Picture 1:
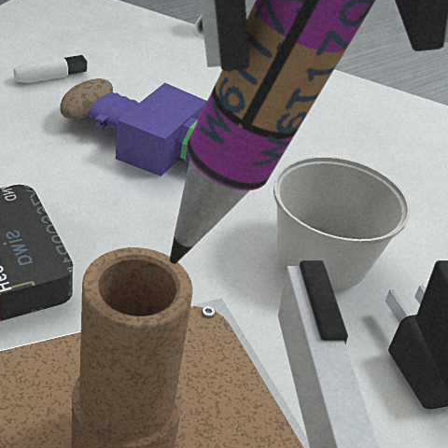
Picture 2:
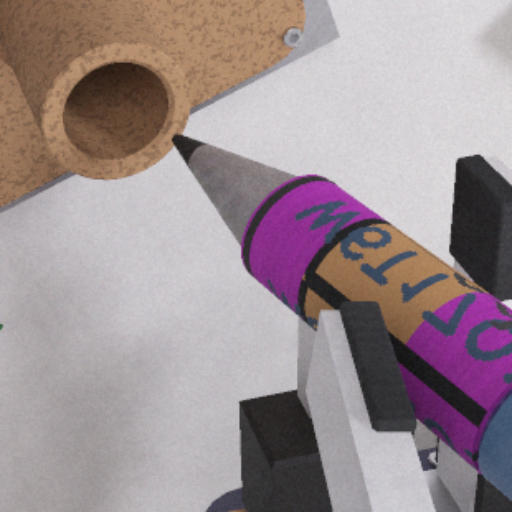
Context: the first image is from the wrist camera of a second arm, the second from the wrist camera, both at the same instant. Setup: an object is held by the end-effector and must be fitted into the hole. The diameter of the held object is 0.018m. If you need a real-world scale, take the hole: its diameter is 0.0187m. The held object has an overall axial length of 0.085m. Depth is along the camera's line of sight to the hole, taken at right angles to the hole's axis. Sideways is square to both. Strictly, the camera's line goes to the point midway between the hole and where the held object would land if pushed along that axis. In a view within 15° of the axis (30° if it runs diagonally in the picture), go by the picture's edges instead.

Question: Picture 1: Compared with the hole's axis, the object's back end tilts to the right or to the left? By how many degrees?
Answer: right, 15°
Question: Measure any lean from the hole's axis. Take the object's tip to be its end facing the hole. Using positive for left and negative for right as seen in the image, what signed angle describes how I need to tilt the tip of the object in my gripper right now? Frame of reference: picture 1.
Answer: -15°
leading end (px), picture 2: (176, 138)
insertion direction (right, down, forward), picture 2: [-0.22, -0.53, 0.82]
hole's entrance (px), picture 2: (117, 114)
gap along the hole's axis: 9.4 mm
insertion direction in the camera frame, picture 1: [-0.04, 0.77, 0.64]
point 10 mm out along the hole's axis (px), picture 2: (133, 142)
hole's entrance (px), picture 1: (137, 284)
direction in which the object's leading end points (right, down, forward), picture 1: [-0.31, 0.71, 0.63]
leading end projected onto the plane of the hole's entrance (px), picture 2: (160, 112)
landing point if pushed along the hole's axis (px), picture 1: (169, 289)
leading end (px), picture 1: (173, 261)
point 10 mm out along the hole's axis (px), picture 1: (140, 253)
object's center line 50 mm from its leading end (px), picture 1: (269, 83)
